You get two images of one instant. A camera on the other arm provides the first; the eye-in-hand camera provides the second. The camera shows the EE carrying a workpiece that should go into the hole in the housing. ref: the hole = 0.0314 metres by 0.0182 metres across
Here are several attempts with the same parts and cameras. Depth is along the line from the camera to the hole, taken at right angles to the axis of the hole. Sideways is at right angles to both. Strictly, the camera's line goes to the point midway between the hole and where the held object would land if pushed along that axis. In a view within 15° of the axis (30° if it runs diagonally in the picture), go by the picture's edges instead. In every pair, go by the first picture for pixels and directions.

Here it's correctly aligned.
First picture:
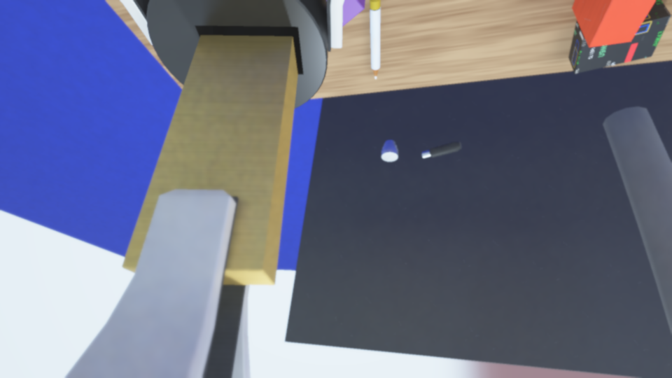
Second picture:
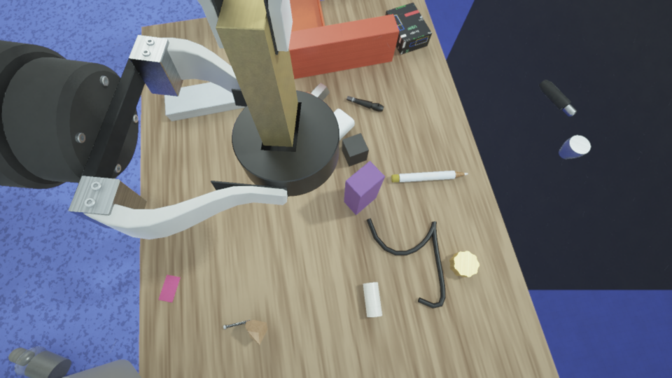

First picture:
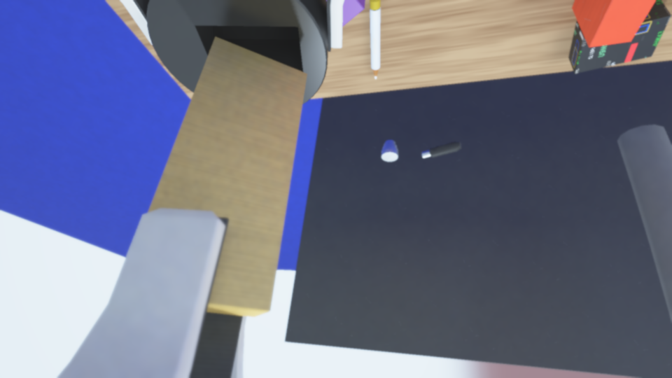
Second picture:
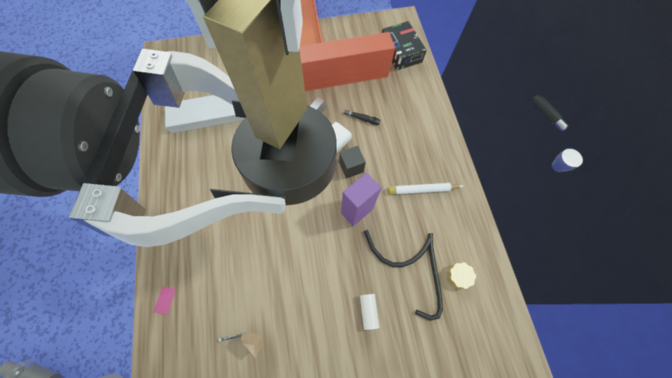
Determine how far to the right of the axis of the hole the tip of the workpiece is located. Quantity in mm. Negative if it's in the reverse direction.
2.8
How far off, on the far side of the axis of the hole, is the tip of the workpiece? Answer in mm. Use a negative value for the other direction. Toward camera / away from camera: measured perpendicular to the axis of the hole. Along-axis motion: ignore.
0.5
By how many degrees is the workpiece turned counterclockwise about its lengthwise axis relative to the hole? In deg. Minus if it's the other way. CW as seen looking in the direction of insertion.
-25
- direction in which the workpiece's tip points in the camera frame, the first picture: [0.07, -0.88, 0.47]

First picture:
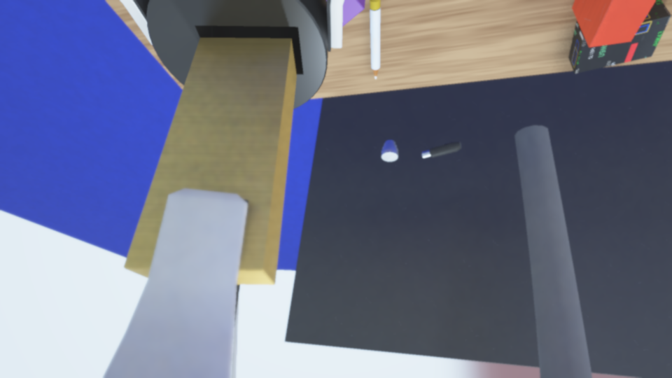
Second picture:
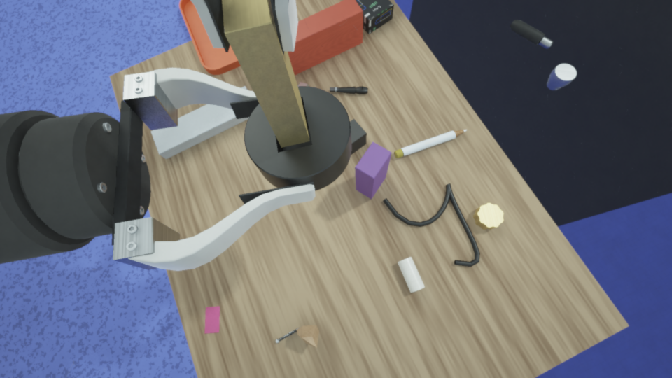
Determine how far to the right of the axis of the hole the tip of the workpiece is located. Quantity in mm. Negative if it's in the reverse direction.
-0.1
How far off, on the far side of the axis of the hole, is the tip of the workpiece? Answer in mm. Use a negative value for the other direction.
1.0
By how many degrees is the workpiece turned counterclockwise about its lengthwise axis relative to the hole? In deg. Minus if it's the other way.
0
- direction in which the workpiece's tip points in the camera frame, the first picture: [0.01, -0.88, 0.47]
